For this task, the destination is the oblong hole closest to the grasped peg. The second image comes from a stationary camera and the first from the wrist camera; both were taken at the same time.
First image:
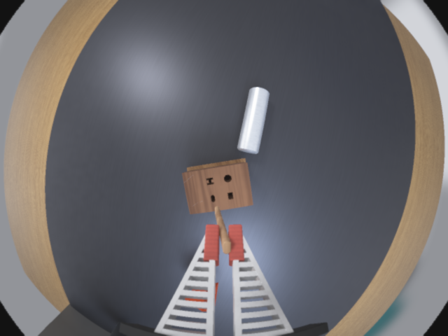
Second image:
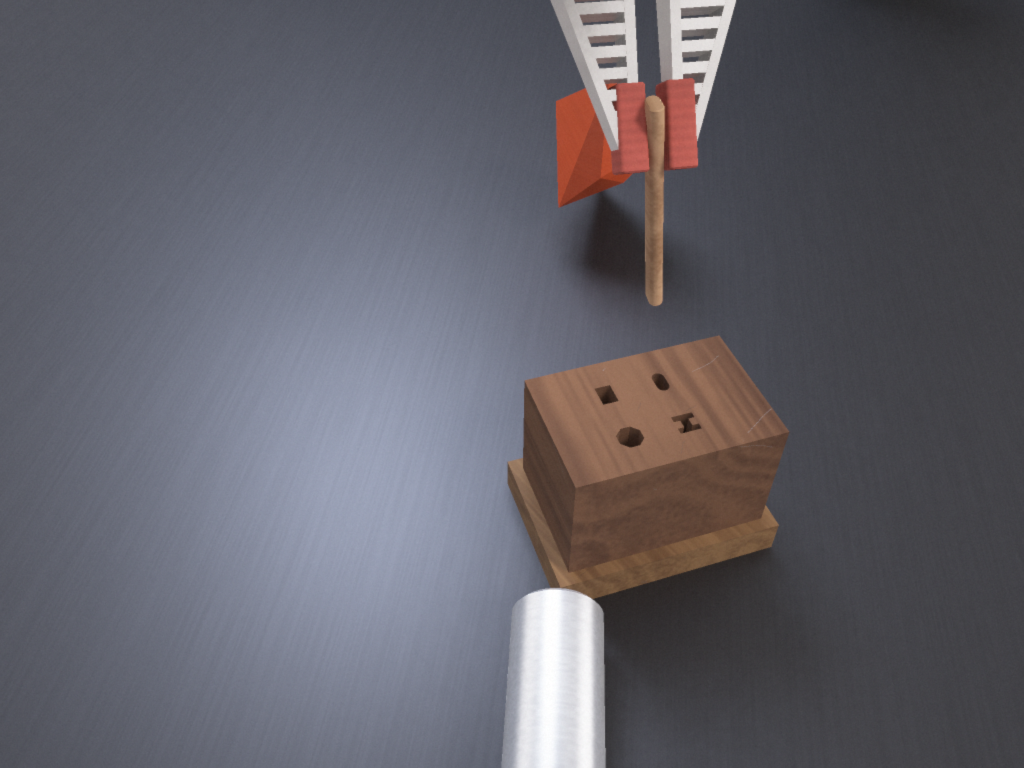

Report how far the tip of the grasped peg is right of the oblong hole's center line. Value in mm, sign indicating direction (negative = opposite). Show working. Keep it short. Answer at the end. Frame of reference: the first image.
Tip at (217, 210), oblong hole at (213, 198)
Gap along the axis ≈ 35.7 mm
Pushed straight in, it lands at (218, 200)
Its miss has a component of 5.3 px right
Scale that way ≈ 0.89 px/mm
Offset = 5.3 / 0.89 = 6.0 mm
Answer: 6.0
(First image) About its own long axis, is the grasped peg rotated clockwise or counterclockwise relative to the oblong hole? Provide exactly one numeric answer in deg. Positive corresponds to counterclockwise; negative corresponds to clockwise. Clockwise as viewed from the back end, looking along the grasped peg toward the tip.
-9
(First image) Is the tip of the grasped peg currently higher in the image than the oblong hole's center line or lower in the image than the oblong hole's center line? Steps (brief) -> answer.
Tip at (217, 210), oblong hole at (213, 198)
Gap along the axis ≈ 35.7 mm
Pushed straight in, it lands at (218, 200)
Its miss has a component of 2.0 px down in the image
Scale that way ≈ 0.86 px/mm
Offset = 2.0 / 0.86 = 2.3 mm
Answer: lower
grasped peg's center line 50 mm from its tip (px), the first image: (223, 233)
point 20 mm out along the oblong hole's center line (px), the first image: (211, 203)
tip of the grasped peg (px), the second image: (653, 298)
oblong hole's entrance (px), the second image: (660, 381)
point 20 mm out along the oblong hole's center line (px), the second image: (667, 338)
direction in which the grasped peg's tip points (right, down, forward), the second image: [0.11, 0.68, 0.73]
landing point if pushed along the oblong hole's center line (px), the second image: (641, 379)
